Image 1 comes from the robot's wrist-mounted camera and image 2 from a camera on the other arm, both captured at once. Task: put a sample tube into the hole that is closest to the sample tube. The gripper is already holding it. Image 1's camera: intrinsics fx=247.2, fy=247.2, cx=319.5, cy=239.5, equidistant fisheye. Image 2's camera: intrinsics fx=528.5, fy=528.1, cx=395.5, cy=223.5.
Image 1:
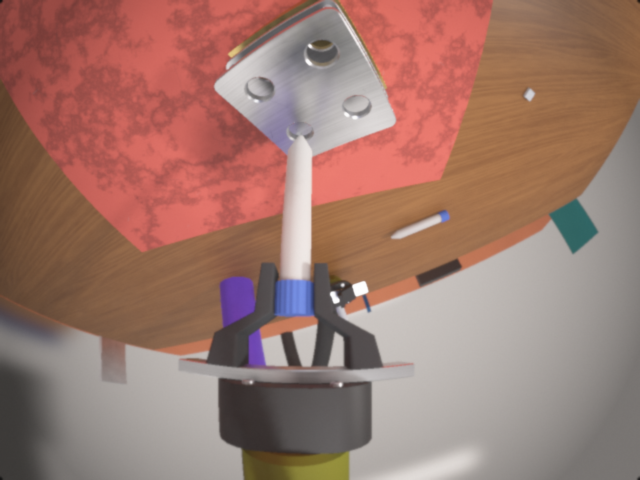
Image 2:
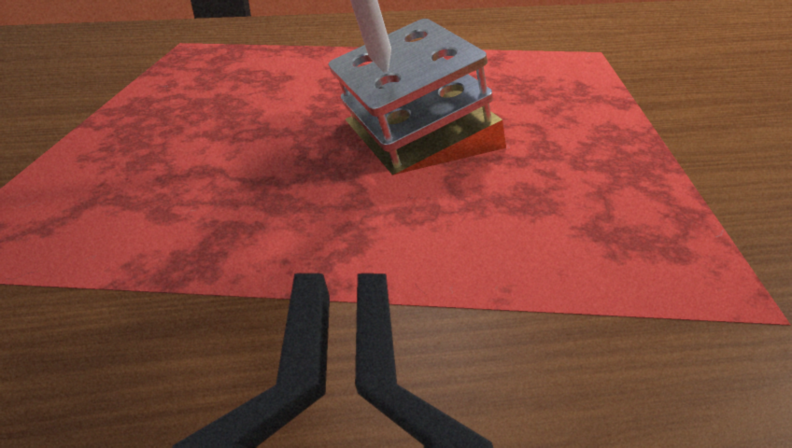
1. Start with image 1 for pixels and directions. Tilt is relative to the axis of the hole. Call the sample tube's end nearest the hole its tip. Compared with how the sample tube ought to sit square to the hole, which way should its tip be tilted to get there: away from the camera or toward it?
Away from the camera
